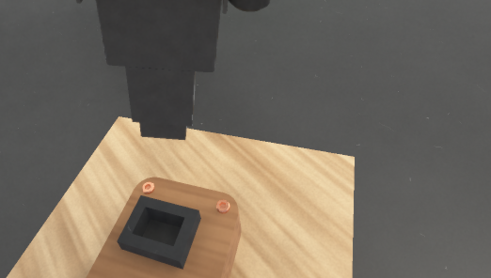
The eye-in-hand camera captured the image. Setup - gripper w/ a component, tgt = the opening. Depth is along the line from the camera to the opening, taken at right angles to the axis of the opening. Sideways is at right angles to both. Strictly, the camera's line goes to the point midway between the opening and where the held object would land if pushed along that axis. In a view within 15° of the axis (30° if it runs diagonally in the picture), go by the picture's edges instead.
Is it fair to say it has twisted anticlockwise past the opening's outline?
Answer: Yes
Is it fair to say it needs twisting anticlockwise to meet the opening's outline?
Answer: No
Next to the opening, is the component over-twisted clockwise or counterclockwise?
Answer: counterclockwise
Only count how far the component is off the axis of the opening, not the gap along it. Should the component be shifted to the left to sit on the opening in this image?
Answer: Yes
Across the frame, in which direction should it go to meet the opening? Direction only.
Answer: left
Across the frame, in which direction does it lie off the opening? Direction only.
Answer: right
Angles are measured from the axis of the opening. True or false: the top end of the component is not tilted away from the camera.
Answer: True
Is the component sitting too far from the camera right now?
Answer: Yes
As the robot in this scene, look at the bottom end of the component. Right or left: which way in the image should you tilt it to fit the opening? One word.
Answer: right
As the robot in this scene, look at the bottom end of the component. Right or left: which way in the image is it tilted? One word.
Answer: left
